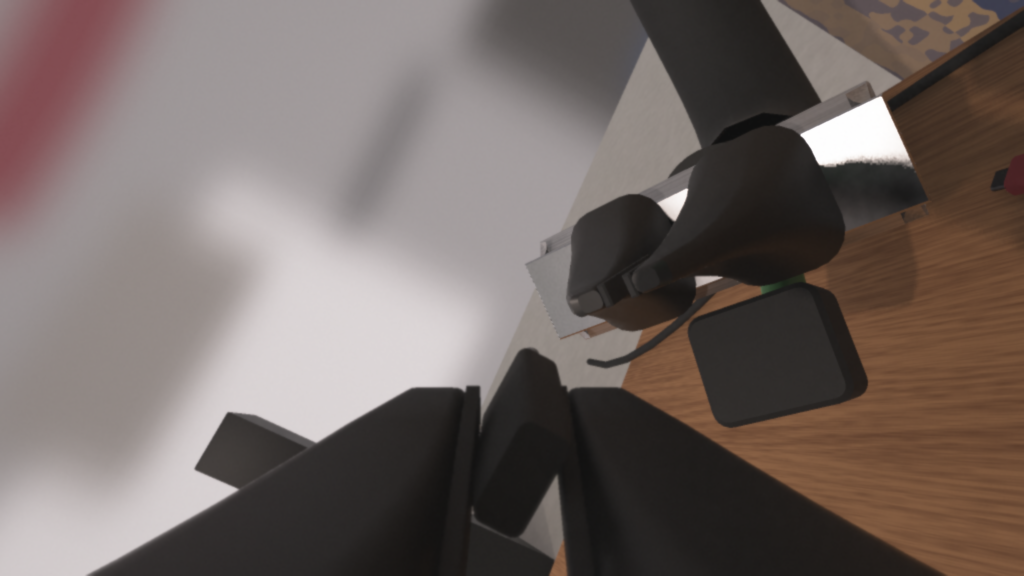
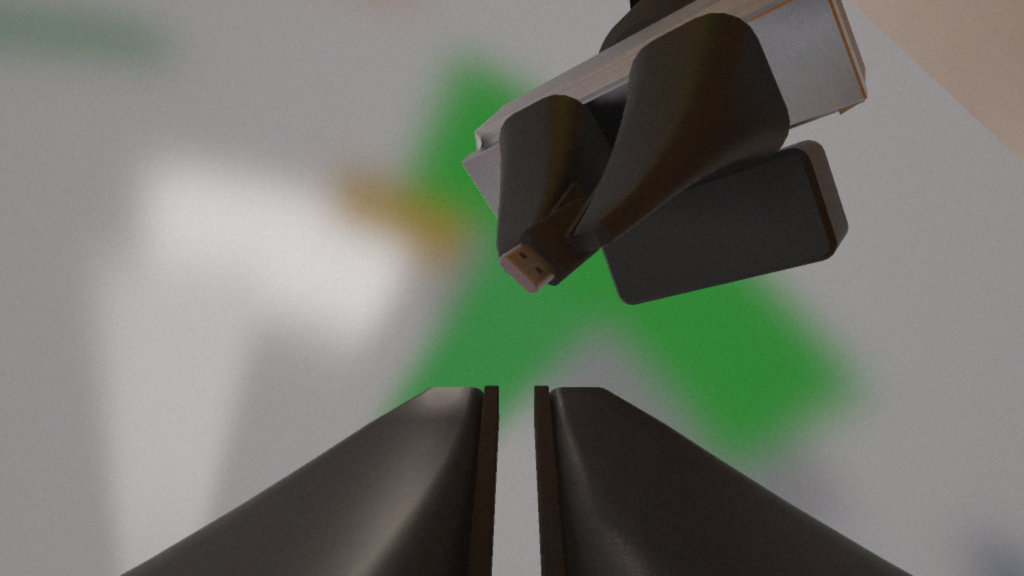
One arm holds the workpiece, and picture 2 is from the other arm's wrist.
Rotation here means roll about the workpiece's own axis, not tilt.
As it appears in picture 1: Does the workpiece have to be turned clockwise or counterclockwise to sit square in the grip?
Counterclockwise

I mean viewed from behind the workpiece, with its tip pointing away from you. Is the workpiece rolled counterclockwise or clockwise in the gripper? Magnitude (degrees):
28° clockwise

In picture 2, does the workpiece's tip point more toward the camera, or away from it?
Toward

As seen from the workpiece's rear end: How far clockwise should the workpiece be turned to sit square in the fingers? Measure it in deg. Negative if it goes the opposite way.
-28
